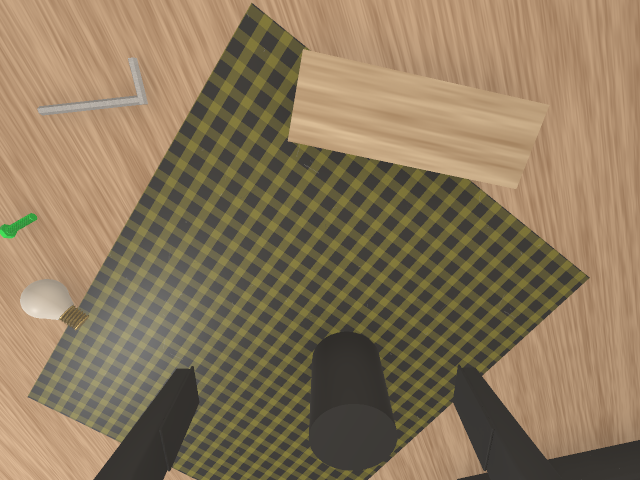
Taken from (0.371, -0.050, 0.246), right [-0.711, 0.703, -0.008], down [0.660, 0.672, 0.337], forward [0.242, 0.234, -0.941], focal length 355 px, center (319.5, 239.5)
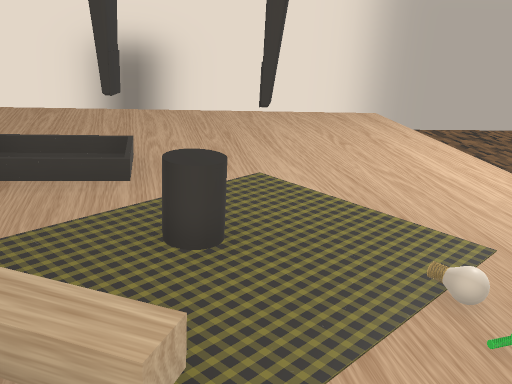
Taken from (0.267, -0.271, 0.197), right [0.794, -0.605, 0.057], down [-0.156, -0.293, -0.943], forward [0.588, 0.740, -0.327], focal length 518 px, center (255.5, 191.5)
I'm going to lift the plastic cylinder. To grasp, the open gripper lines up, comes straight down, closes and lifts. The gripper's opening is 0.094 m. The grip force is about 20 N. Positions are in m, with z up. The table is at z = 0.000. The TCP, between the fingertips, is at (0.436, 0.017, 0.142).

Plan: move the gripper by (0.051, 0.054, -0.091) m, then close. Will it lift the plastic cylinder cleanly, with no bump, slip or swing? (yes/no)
no

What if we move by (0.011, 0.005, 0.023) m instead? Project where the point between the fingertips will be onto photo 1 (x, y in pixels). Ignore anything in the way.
(311, 464)

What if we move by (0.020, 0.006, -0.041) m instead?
(303, 353)
